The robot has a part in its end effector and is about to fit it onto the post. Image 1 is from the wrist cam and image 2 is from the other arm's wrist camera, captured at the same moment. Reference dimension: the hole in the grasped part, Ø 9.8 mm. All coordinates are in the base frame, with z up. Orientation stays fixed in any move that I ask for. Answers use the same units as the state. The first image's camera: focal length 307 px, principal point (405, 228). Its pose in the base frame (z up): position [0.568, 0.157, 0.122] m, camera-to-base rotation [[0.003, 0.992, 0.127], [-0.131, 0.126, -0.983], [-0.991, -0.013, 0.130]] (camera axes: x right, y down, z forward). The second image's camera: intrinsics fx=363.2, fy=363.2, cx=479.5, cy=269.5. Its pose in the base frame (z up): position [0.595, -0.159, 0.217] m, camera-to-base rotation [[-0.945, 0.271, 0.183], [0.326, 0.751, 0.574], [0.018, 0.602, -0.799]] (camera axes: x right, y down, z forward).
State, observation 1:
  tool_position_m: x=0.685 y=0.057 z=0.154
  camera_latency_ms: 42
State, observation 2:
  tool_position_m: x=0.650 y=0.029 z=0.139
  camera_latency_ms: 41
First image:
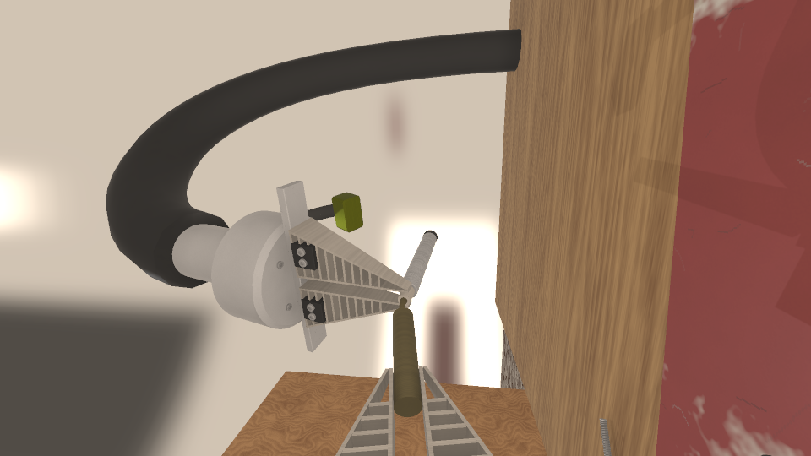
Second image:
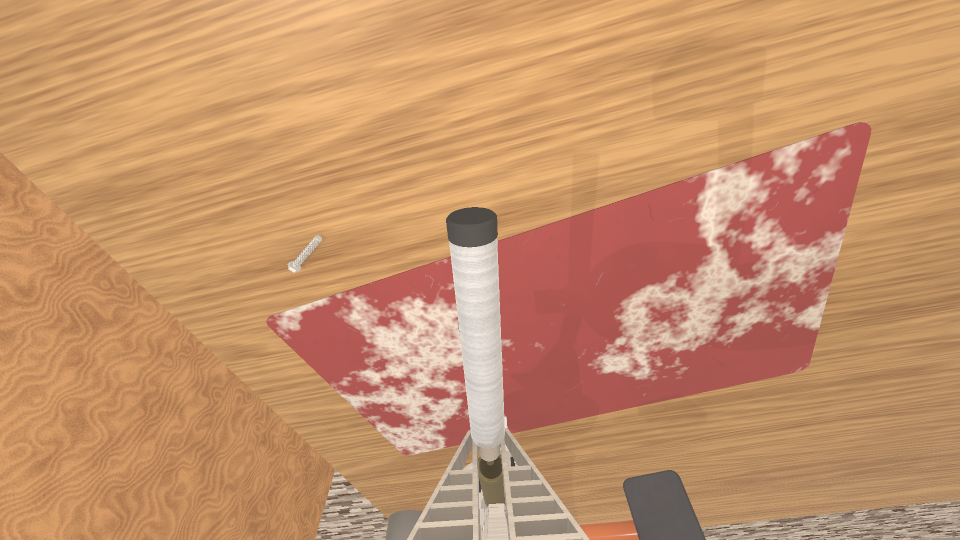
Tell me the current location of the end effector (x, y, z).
x=0.650 y=0.029 z=0.139

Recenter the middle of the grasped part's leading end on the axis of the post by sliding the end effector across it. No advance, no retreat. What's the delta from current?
x=0.000 y=0.000 z=0.003
